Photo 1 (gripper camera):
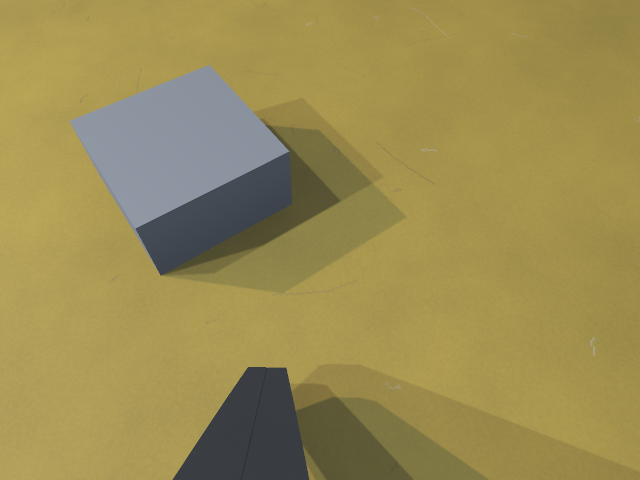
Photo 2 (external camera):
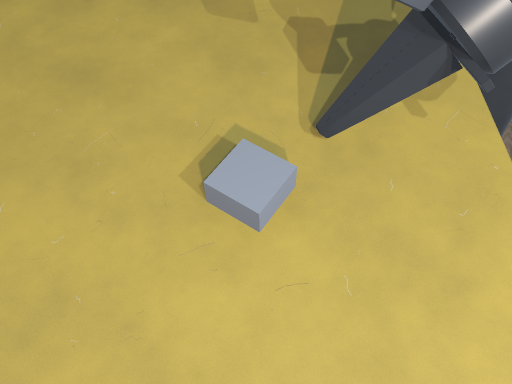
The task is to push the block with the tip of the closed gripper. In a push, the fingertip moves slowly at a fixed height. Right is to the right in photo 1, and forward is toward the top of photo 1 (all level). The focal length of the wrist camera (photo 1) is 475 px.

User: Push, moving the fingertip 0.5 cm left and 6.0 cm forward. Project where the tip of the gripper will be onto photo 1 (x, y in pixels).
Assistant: (262, 179)

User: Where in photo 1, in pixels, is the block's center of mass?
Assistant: (186, 164)

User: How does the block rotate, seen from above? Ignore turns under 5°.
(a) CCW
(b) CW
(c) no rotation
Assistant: a
